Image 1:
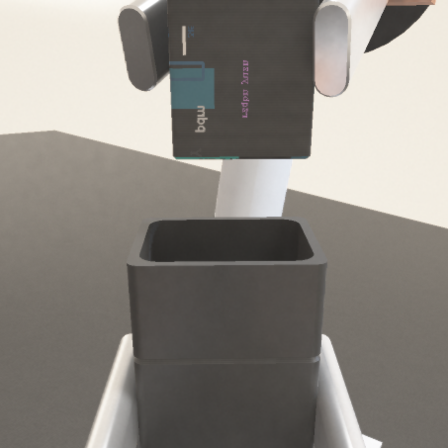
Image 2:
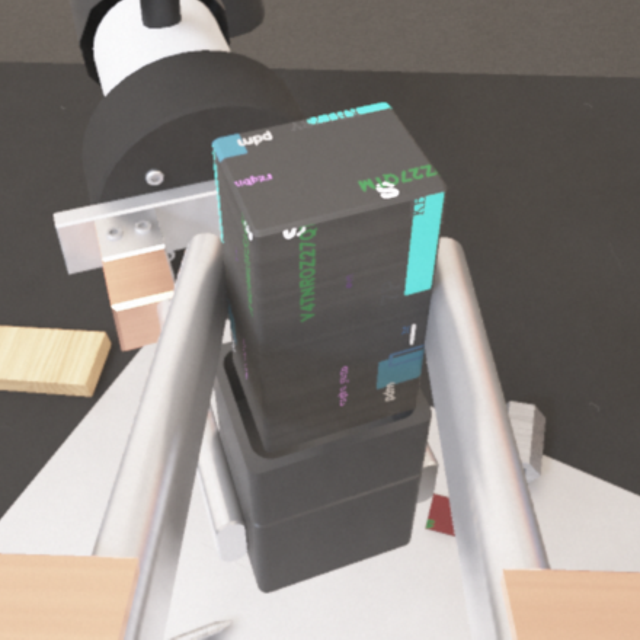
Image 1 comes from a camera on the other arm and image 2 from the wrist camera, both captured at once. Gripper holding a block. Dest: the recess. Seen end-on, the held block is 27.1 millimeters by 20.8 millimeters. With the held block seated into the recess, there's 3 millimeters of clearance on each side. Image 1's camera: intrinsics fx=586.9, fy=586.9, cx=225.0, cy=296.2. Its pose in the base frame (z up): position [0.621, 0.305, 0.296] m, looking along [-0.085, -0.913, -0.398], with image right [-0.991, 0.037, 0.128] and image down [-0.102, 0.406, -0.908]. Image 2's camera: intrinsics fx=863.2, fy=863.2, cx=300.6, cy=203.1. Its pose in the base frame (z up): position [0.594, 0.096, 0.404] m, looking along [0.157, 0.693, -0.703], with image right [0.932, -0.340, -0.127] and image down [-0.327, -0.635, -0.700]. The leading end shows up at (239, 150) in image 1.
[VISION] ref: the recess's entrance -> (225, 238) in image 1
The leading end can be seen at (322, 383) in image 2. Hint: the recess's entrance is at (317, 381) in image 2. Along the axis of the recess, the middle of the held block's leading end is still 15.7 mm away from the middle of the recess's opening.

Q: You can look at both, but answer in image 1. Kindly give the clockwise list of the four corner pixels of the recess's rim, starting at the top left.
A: (150, 220), (297, 219), (317, 260), (136, 262)

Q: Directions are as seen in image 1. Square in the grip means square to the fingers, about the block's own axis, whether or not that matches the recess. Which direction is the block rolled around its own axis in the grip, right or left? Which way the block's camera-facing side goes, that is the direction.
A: right

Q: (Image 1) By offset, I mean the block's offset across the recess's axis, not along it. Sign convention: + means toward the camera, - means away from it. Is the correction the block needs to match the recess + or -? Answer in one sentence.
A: The correction is +.

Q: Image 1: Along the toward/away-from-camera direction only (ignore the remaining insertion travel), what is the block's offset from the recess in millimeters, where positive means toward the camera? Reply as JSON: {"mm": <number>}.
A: {"mm": -11.3}

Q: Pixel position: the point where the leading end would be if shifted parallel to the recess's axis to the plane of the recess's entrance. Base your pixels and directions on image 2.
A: (321, 433)

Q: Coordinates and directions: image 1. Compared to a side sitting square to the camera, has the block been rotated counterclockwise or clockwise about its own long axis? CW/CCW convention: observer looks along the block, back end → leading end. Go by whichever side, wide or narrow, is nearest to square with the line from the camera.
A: counterclockwise

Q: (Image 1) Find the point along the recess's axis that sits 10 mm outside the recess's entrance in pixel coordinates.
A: (225, 189)

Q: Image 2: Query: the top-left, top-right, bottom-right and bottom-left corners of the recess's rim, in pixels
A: (218, 352), (369, 311), (422, 413), (256, 464)

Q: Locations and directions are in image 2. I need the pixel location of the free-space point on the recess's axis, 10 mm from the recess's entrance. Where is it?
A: (317, 350)

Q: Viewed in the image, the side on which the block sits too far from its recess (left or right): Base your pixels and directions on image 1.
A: Right

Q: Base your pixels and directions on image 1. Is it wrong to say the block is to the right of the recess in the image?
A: No

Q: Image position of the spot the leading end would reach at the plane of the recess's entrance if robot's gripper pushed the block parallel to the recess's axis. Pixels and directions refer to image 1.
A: (239, 222)

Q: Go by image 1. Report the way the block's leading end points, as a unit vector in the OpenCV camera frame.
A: [0.00, 0.91, 0.41]

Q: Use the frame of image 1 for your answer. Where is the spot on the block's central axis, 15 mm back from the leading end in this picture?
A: (240, 74)

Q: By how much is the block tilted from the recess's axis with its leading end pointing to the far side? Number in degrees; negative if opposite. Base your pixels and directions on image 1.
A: 0

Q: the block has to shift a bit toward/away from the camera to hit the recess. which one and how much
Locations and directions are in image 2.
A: away, 11.7 mm
